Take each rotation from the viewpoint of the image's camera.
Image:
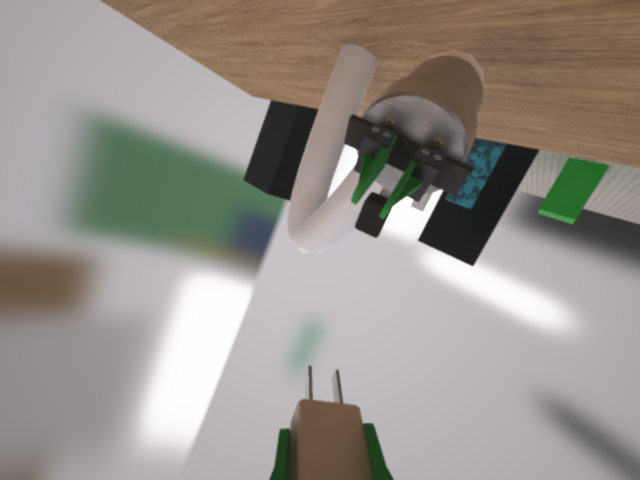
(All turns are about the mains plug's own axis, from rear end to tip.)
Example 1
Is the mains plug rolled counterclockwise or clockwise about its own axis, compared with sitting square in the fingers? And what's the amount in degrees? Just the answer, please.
Clockwise, 17°

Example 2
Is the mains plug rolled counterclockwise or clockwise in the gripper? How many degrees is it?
Clockwise, 17°
